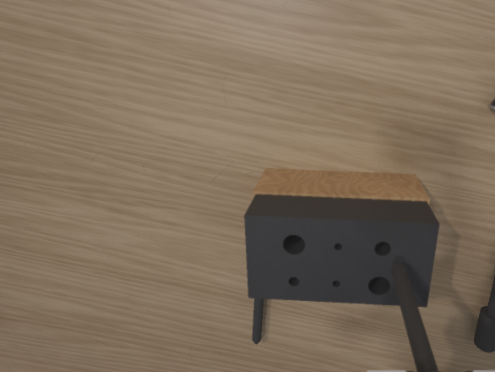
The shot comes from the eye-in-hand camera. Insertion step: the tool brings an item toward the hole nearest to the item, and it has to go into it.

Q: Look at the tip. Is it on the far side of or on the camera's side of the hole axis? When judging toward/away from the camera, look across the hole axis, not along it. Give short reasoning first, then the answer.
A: Tip at [396, 263], hole at [382, 248]
Gap along the axis ≈ 7.2 mm
Pushed straight in, it lands at [393, 252]
Its miss has a component of 5.5 px away from the camera
Scale that way ≈ 2.16 px/mm
Offset = 5.5 / 2.16 = 2.5 mm
Answer: far side
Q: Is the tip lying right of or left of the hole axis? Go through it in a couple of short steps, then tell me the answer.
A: Tip at [396, 263], hole at [382, 248]
Gap along the axis ≈ 7.2 mm
Pushed straight in, it lands at [393, 252]
Its miss has a component of 9.4 px right
Scale that way ≈ 2.52 px/mm
Offset = 9.4 / 2.52 = 3.7 mm
Answer: right
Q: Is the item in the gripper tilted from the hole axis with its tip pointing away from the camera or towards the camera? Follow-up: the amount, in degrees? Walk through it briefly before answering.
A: If it were straight, the item would be seen about 36° from end-on
It's seen about 42° from end-on
Its back end leans 42 - 36 = 6° away from the camera, so its tip points towards the camera
Answer: 6 degrees towards
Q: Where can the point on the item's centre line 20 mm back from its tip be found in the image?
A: [408, 304]
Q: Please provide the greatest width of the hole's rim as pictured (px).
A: 16
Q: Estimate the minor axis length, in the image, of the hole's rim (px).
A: 14
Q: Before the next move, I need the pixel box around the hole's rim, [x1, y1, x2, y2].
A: [374, 241, 390, 255]
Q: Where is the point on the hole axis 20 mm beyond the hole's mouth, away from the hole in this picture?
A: [390, 281]
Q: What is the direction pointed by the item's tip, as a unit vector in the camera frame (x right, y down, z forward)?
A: [0.00, -0.39, 0.92]
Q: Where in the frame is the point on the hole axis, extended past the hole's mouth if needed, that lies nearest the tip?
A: [385, 259]
